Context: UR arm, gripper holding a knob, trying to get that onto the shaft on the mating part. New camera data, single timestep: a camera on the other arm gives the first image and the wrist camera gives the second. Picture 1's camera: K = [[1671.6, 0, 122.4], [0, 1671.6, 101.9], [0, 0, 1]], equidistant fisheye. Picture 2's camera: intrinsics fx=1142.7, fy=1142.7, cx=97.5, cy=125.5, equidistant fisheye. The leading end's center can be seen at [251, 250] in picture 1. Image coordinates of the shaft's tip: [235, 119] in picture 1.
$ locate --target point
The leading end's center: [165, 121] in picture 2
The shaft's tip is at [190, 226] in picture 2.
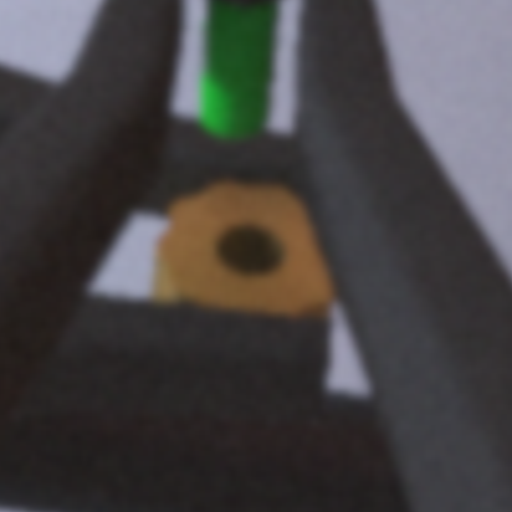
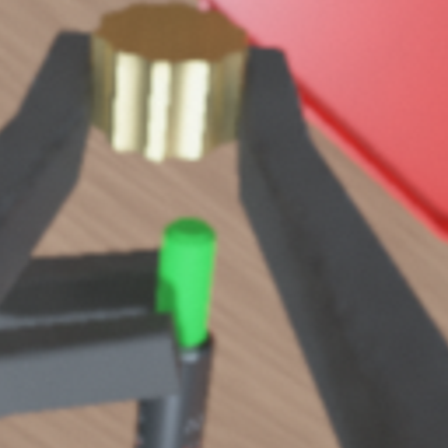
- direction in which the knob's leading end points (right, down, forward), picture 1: [0.06, -0.73, -0.68]
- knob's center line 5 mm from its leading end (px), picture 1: [245, 280]
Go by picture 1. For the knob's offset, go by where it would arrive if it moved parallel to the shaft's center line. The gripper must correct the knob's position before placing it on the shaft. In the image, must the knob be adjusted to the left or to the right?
To the left
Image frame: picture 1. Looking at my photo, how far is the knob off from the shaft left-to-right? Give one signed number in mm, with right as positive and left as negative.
+2.8 mm
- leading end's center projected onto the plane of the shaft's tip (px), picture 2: [157, 213]
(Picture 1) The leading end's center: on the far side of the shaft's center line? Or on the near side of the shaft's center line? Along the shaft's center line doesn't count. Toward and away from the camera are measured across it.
near side
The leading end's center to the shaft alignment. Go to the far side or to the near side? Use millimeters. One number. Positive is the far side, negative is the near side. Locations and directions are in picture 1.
4.8
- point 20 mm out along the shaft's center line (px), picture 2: [202, 97]
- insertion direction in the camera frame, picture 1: [0.00, -0.73, -0.68]
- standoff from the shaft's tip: 14.7 mm
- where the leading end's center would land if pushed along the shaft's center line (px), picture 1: [259, 153]
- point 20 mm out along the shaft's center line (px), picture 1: [225, 248]
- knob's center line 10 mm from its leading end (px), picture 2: [170, 55]
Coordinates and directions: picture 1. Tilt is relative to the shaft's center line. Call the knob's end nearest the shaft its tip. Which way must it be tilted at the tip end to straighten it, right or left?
left
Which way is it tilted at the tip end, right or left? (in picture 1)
right
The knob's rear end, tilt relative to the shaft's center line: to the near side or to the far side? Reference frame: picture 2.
near side
